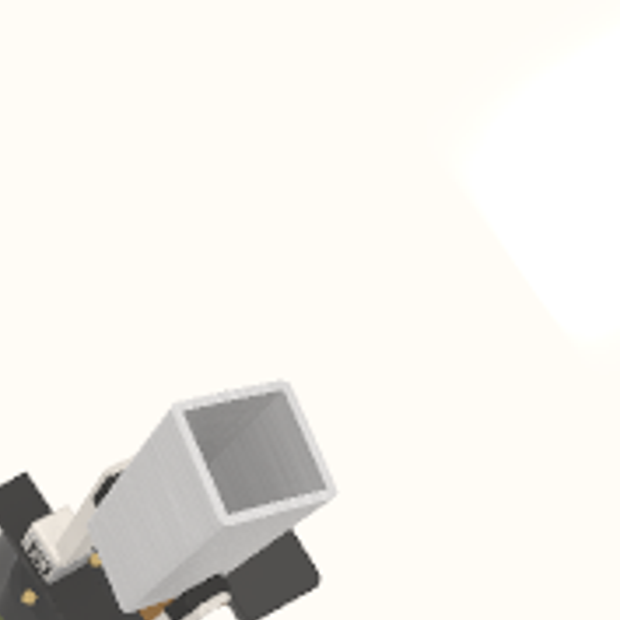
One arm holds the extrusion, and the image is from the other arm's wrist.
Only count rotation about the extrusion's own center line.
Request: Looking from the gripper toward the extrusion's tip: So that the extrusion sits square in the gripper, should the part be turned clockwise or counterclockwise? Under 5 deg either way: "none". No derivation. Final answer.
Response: Clockwise

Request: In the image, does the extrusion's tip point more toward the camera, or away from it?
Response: Toward
